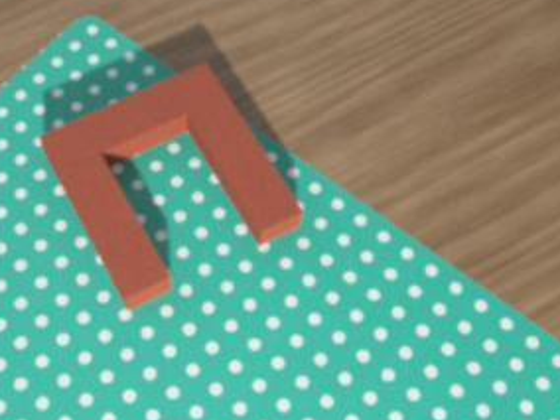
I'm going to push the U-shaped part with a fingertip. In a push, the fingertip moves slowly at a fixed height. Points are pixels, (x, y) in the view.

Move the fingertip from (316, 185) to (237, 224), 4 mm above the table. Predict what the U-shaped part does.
It slides, and turns clockwise by about 20° (seen from above).

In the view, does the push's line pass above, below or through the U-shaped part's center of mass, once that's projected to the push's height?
Below it
